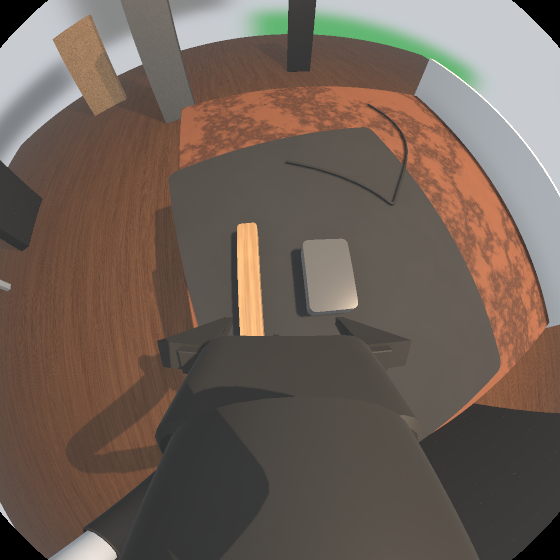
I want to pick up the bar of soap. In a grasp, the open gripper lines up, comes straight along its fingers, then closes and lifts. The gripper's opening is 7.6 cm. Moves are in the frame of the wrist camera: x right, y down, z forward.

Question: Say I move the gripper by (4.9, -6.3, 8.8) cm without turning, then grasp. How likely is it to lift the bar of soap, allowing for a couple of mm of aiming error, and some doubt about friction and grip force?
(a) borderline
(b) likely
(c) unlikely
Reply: a

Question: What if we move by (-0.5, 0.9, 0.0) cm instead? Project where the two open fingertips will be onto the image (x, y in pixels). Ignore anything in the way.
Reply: (226, 332) and (328, 332)

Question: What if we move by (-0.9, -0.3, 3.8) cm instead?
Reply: (231, 310) and (315, 310)

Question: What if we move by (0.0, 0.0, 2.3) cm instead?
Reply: (238, 316) and (328, 315)

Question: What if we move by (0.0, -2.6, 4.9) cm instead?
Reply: (242, 283) and (323, 284)
